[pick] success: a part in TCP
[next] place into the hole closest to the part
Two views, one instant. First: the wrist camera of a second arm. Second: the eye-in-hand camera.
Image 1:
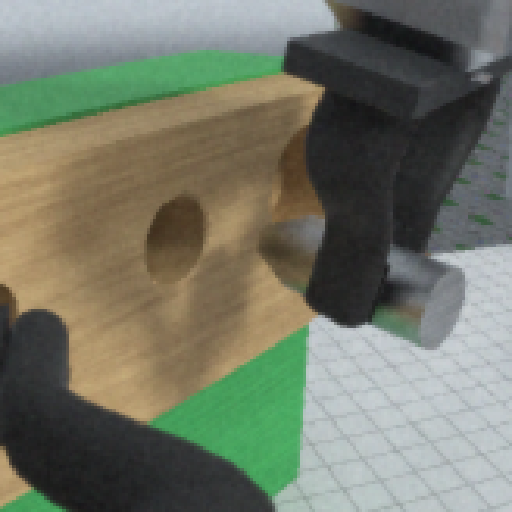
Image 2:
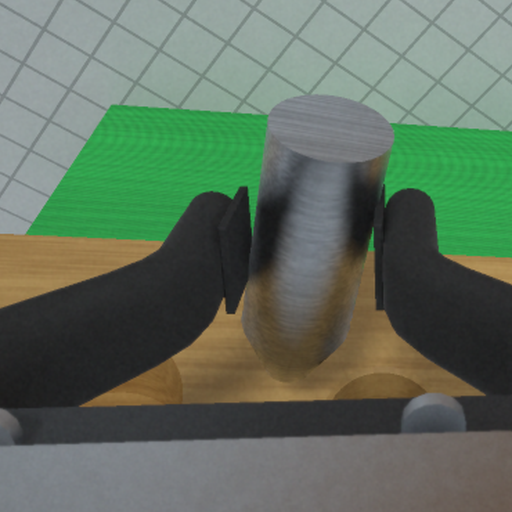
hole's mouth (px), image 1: (178, 241)
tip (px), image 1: (268, 239)
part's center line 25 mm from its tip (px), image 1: (349, 271)
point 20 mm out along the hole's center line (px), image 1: (245, 261)
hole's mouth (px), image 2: (383, 419)
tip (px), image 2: (288, 362)
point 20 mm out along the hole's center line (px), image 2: (392, 349)
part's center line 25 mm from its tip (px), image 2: (308, 257)
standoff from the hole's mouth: 13.4 mm
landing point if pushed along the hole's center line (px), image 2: (288, 408)
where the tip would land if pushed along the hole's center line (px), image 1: (225, 228)

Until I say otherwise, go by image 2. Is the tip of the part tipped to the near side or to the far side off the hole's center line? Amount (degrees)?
2.6 deg to the near side

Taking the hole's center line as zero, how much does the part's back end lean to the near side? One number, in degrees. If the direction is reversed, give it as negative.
-2.6

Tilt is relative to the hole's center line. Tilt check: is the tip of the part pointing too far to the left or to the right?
left

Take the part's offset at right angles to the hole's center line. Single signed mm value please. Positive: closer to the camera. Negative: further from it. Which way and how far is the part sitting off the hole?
-1.9

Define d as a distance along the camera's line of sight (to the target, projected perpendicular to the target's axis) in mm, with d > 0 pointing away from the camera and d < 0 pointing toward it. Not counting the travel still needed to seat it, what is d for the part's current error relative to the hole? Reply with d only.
1.9

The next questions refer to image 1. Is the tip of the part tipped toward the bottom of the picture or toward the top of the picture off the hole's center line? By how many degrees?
5.3 deg up
